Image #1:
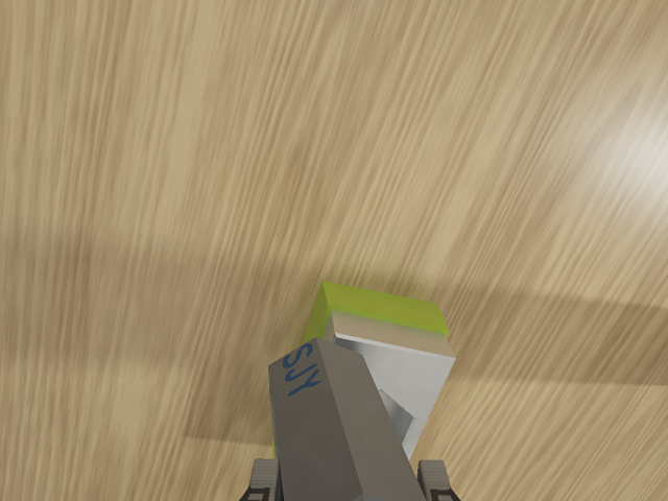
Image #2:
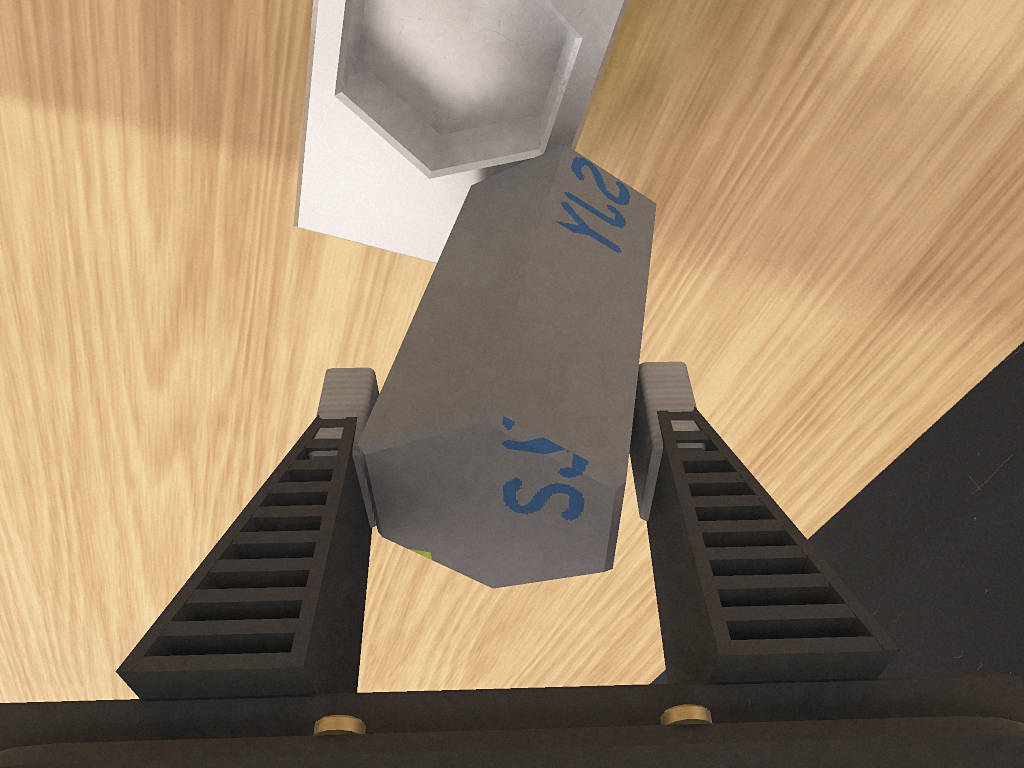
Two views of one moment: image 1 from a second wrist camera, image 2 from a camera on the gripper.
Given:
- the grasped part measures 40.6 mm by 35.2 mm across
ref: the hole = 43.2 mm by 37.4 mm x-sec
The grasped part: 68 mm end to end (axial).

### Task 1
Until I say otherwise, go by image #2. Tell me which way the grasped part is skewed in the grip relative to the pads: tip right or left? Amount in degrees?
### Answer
12° right

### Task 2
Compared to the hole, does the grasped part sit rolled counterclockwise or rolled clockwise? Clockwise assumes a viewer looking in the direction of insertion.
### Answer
counterclockwise

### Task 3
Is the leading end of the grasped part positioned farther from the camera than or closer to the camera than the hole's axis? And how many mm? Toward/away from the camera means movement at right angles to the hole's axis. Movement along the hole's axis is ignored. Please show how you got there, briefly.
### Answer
Image #2: tip at (561, 236), hole at (454, 68)
Image #1: tip at (315, 380), hole at (363, 432)
Let g be the gap along the axis, d the offset away from image #2's camera, and s the offset to the right in image #2
s ≈ 23.4 mm
In image #2 it looks 23.3 mm out along the axis: 0.41 g + 0.89 d - 0.18 s = 23.3
In image #1 it looks -21.0 mm out along the axis: 0.7 g - 0.68 d - 0.2 s = -21.0
Solving: g = 4.6 mm, d = 28.8 mm
So: 28.8 mm farther

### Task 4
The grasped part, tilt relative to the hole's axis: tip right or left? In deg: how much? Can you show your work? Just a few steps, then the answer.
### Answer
Tip at (561, 236)
50 mm back along its center line: (514, 419)
If it were straight, that would be at (556, 424)
The difference has a component of 42.4 px left
At about 6.53 px/mm, that's 42.4 / 6.53 = 6.5 mm
Its tail end leans asin(6.5 / 50) = 7° that way, so its tip points right
So: 7° right
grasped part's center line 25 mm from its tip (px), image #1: (328, 428)
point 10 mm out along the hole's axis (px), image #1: (366, 450)
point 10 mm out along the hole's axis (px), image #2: (447, 93)
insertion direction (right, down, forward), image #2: [0.05, -0.71, 0.71]
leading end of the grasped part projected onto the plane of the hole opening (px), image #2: (561, 223)
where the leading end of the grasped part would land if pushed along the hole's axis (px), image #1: (315, 372)

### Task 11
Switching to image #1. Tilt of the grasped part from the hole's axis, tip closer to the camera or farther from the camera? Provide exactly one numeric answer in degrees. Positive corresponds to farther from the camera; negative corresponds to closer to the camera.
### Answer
-1

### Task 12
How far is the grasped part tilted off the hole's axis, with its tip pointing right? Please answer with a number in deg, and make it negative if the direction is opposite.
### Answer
-7

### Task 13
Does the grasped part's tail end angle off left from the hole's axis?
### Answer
no

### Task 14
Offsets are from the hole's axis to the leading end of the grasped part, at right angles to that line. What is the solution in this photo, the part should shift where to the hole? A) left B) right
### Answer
B
